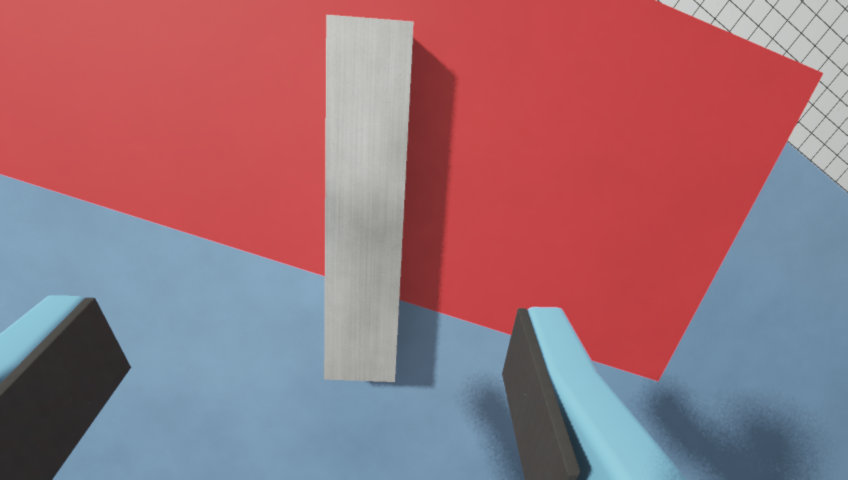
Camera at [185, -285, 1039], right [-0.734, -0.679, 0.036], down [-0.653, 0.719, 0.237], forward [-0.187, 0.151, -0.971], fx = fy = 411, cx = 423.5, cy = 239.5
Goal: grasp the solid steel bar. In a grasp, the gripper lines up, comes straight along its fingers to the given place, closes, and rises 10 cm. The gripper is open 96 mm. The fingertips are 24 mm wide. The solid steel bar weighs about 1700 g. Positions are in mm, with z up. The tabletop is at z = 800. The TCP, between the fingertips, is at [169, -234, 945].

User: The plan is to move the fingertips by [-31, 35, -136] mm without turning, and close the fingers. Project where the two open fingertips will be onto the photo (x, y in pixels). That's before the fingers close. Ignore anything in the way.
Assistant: [287, 300] and [449, 304]

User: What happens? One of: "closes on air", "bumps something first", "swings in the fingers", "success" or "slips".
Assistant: swings in the fingers

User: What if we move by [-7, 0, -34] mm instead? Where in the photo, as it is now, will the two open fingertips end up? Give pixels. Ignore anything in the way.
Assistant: [207, 298] and [499, 305]

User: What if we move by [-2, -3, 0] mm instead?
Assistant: [131, 331] and [523, 339]

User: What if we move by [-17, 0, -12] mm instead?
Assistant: [199, 351] and [539, 357]

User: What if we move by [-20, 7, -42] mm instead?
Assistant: [237, 325] and [506, 331]
